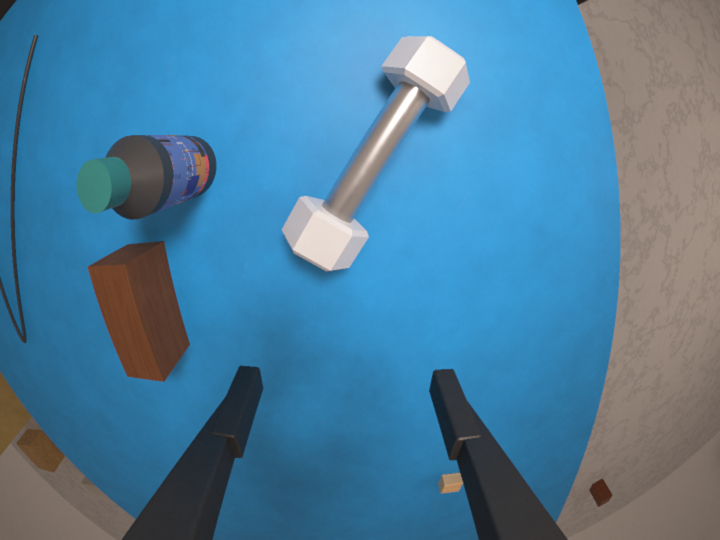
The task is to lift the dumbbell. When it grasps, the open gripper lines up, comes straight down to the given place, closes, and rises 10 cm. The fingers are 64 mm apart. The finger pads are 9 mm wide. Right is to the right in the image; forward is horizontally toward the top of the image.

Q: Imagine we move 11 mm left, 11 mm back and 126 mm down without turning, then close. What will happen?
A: The fingers miss it, and close on air.

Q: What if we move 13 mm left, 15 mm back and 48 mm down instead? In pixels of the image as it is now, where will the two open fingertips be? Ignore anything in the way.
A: (262, 340) and (383, 344)

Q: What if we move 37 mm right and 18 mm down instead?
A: (359, 351) and (500, 347)

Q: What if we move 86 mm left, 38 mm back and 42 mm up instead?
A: (89, 474) and (208, 513)

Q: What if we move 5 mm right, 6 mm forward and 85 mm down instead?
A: (303, 277) and (409, 278)

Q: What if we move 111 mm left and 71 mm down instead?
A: (134, 294) and (216, 299)

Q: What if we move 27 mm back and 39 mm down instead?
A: (286, 368) and (409, 370)

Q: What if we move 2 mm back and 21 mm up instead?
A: (250, 422) and (442, 424)

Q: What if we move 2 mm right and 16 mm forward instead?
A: (259, 343) and (440, 345)
